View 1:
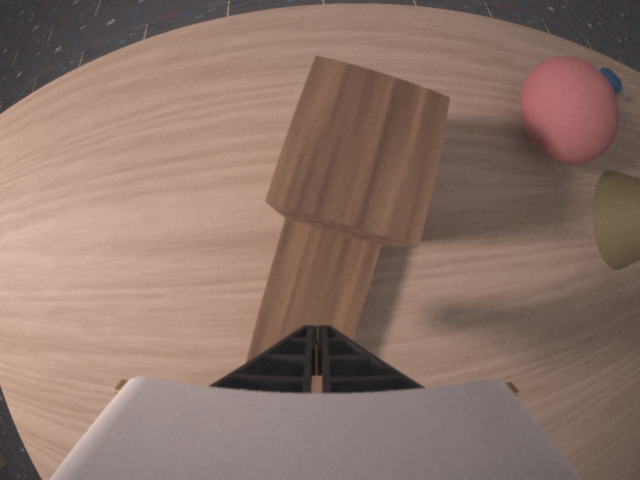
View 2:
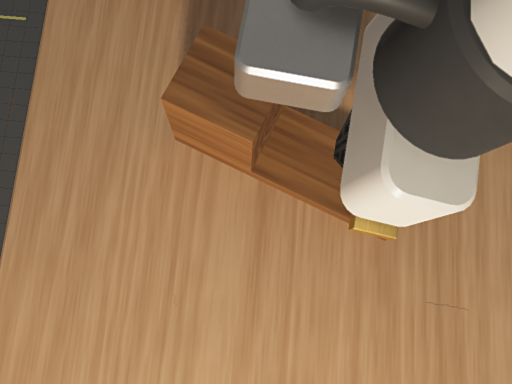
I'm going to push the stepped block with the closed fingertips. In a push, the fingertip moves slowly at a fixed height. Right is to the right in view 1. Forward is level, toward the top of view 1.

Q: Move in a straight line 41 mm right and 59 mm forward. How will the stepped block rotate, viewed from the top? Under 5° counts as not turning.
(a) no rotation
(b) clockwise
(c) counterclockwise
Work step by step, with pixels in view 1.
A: The push goes from (317, 338) to (413, 197).
In view 1, it goes mostly up.
The center of mass is at (342, 206).
The push's line passes right of the center of mass.
Pushing up, right of the center of mass, turns it counterclockwise.
Answer: c
